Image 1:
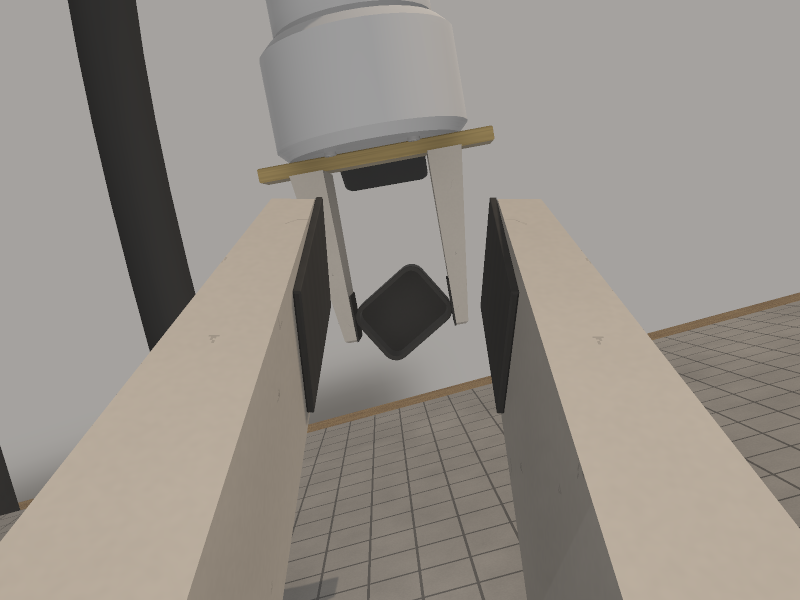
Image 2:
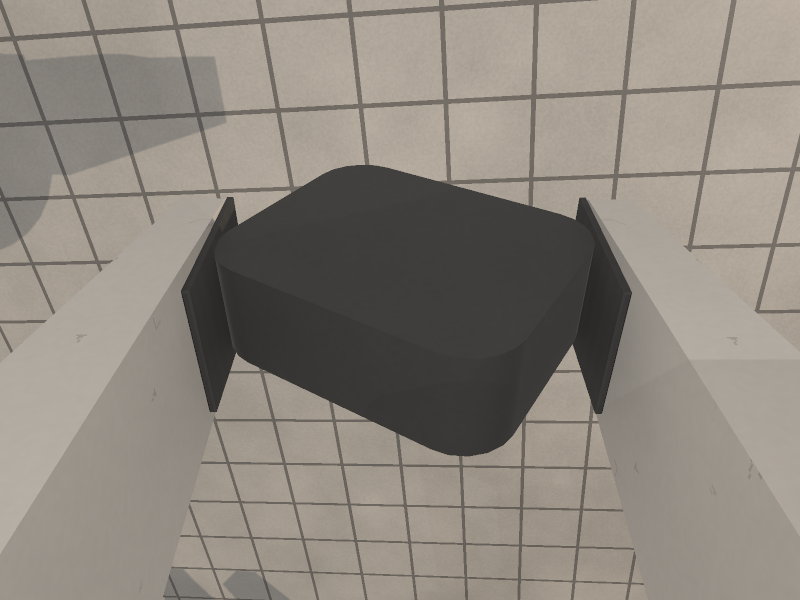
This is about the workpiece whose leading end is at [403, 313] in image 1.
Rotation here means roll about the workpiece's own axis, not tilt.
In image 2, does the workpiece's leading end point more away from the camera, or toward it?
Away

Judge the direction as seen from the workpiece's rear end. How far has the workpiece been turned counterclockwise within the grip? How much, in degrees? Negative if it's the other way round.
-32
